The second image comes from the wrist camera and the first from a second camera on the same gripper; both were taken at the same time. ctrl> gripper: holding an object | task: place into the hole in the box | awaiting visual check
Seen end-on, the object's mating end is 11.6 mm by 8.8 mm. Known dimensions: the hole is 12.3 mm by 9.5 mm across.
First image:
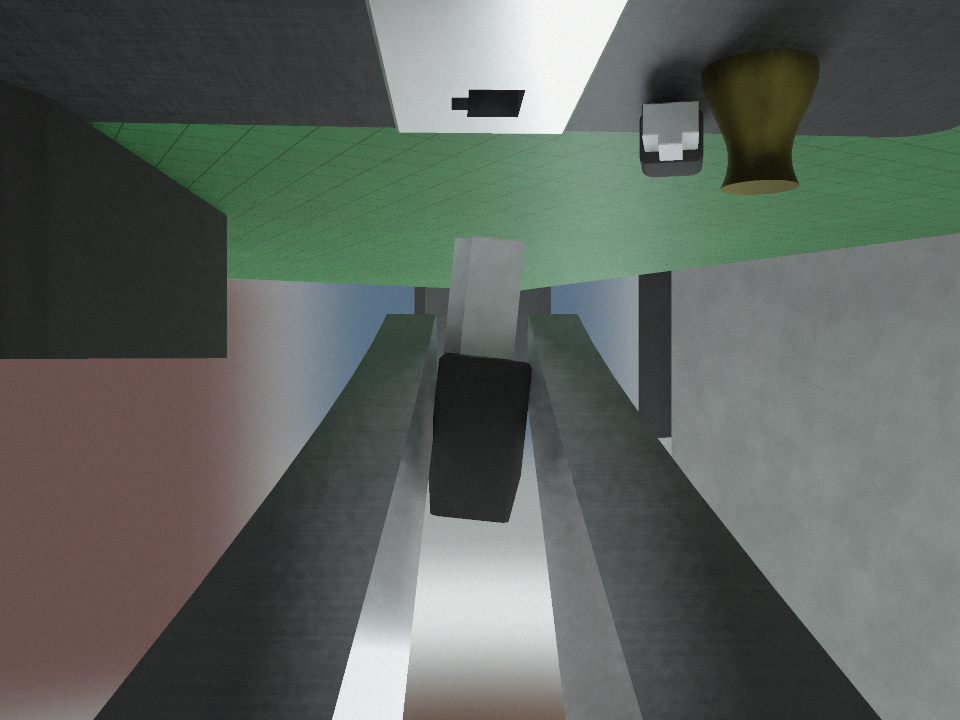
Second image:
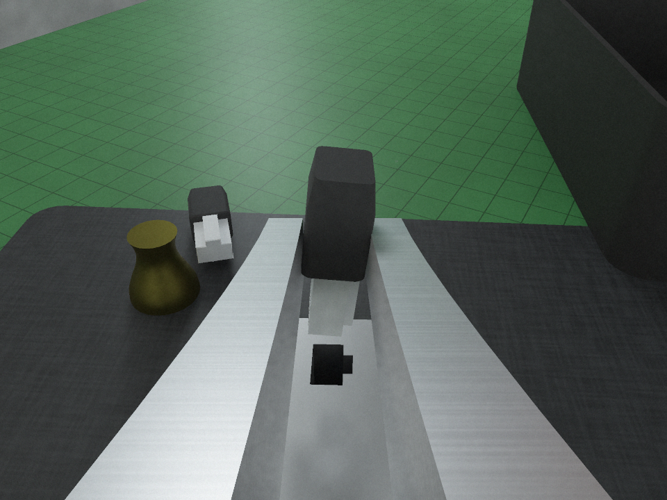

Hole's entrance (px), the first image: (494, 104)
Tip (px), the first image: (497, 243)
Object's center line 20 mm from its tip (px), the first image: (481, 396)
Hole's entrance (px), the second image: (327, 363)
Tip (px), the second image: (324, 316)
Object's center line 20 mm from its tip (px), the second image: (335, 236)
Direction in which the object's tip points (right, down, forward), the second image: [-0.10, 0.80, 0.59]
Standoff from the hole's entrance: 19.5 mm
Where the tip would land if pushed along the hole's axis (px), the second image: (325, 379)
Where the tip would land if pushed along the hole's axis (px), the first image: (497, 93)
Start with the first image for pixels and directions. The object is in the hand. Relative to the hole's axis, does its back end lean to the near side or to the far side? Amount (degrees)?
1° to the far side
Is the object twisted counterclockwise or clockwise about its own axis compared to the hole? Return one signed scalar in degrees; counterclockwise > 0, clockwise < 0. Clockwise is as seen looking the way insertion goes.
2
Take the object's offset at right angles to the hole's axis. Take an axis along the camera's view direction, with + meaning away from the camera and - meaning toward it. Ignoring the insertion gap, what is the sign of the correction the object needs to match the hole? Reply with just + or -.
+
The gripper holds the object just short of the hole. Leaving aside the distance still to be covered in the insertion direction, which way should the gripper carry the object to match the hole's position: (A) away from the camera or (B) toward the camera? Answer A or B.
A
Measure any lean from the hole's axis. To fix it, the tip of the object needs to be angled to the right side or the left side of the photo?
It needs to be angled to the left side.
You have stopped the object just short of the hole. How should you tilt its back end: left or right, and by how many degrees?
Right, 6°
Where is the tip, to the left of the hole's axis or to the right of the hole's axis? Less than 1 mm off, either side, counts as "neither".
neither
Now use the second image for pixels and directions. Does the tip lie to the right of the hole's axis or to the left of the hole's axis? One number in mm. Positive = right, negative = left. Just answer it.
-0.4
